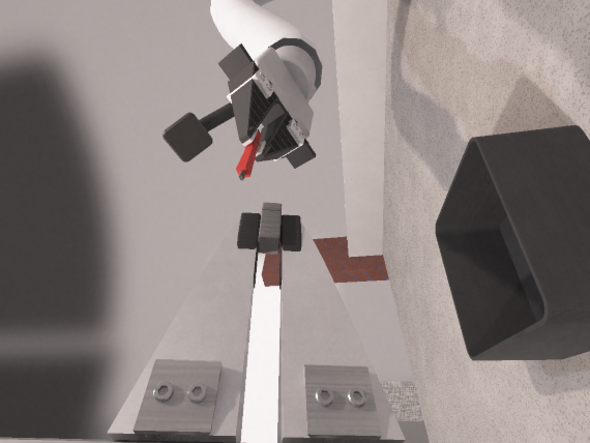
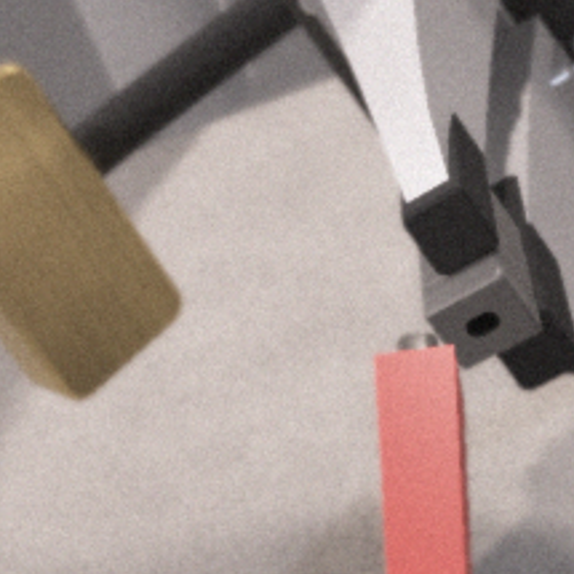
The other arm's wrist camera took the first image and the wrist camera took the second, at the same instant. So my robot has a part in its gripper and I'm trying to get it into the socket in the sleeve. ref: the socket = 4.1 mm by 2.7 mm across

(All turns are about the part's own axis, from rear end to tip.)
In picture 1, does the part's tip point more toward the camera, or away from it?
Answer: Toward
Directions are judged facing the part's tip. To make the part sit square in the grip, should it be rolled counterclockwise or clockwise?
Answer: Counterclockwise
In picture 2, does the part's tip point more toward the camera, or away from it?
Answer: Away
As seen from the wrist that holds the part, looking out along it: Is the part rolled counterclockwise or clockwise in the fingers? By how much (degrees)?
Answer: 17° counterclockwise
